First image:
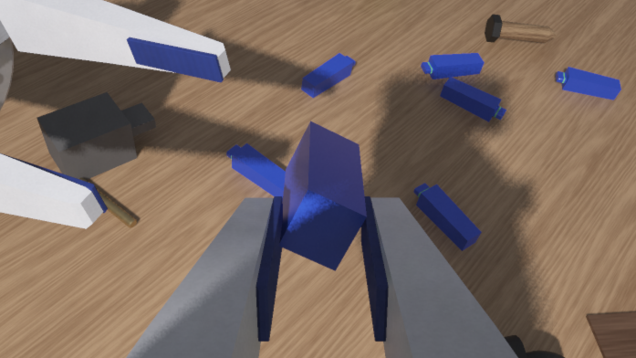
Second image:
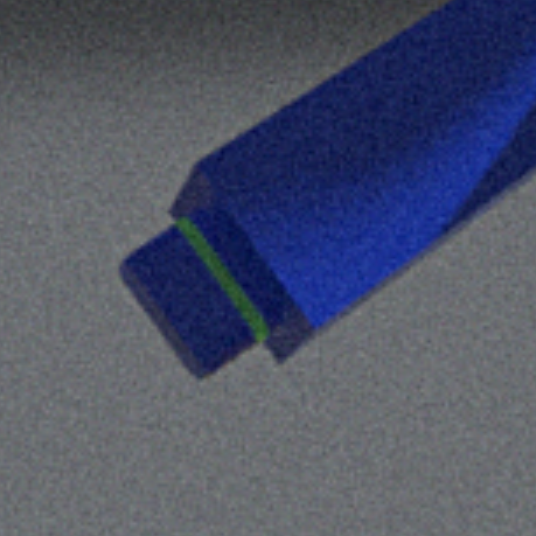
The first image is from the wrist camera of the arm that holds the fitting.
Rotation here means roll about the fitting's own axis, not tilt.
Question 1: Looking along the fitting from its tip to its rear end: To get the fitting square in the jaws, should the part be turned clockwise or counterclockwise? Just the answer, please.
clockwise

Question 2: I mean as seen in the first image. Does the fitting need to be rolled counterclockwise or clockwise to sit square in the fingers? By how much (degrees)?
counterclockwise, 26.6°

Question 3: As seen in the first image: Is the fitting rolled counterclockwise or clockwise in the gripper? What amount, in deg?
clockwise, 26.6°

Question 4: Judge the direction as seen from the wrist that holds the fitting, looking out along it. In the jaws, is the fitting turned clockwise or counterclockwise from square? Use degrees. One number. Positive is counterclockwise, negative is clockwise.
-26.6
